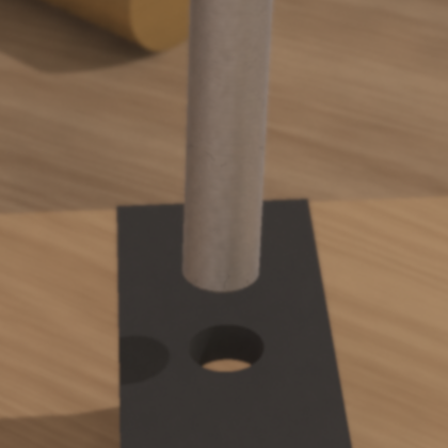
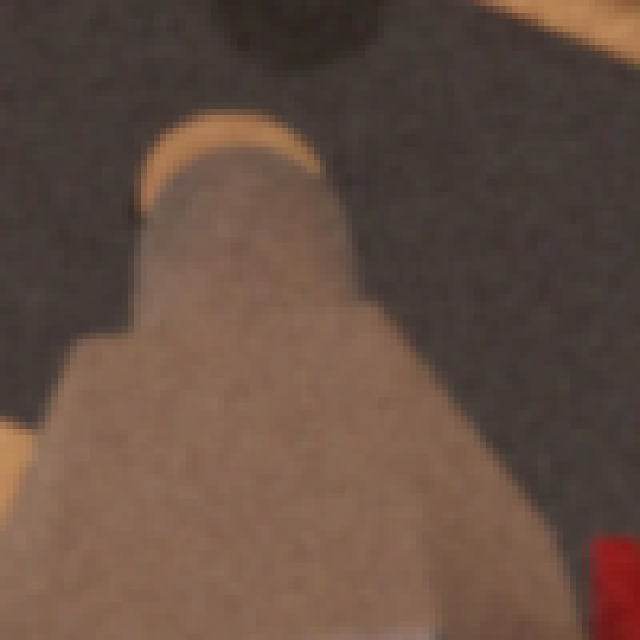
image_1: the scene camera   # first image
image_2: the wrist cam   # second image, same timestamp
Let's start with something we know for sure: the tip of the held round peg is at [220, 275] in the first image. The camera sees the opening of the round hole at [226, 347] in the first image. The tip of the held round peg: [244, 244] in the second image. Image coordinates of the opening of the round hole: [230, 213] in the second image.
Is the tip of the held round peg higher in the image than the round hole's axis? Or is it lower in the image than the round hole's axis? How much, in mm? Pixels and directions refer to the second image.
higher, 0.1 mm
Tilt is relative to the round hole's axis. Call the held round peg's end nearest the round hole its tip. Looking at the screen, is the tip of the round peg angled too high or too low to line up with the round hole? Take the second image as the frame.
Too high
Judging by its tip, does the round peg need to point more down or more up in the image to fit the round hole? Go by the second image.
down
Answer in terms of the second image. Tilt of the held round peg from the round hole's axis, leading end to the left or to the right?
left
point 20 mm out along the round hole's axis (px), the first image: [224, 218]
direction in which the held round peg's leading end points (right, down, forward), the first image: [-0.10, 0.87, 0.49]
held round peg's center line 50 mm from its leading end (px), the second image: [260, 604]
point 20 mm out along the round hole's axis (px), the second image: [206, 279]
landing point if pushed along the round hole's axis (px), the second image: [255, 211]
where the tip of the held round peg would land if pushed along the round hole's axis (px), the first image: [221, 342]
